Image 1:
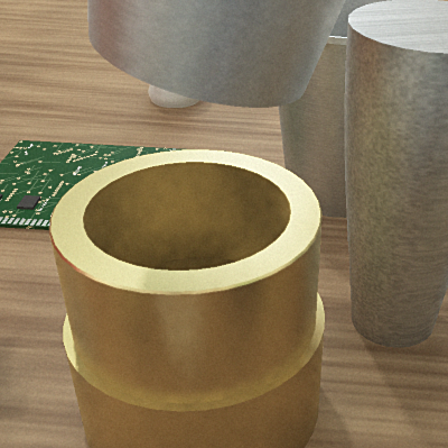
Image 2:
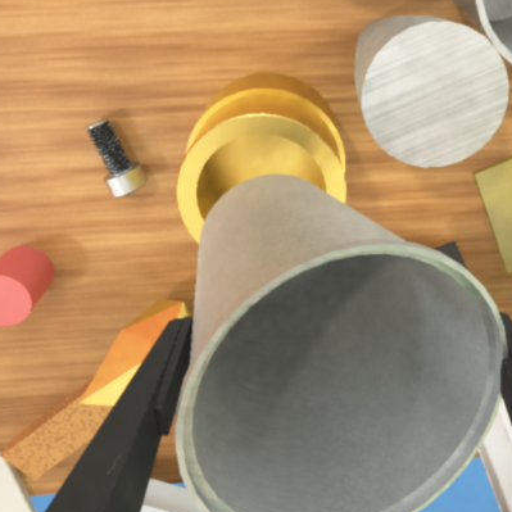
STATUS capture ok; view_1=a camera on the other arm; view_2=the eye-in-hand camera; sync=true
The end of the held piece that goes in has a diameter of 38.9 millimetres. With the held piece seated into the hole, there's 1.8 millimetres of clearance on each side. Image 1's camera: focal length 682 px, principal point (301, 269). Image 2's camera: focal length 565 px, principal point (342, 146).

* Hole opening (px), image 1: (188, 209)
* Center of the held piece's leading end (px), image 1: (201, 57)
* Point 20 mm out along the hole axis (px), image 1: (182, 119)
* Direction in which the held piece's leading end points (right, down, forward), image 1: [-0.28, 0.79, 0.55]
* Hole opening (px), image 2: (262, 195)
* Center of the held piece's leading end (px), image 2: (271, 241)
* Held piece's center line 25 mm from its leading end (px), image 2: (294, 284)
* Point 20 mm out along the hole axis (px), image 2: (258, 223)
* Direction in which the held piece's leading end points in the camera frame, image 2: [-0.32, -0.25, 0.91]
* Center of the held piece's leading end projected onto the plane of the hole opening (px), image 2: (275, 195)
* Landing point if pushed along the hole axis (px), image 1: (209, 211)

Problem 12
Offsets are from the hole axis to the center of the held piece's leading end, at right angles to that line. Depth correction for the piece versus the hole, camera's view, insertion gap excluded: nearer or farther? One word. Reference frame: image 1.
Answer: farther

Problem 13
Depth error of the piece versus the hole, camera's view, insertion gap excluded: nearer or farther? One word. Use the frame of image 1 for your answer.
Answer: nearer

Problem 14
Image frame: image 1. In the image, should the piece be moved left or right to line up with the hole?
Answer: Left

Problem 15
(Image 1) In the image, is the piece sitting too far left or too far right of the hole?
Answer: Right

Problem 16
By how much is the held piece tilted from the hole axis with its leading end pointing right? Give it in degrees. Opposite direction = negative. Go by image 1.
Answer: -15

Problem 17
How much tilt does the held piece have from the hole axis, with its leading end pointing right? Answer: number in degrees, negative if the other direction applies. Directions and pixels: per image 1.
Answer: -15

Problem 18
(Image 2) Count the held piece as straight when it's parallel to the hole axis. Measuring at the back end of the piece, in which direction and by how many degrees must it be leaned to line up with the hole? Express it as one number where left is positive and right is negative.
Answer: +14°

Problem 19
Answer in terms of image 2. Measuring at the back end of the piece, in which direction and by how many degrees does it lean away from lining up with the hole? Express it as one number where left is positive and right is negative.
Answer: -14°
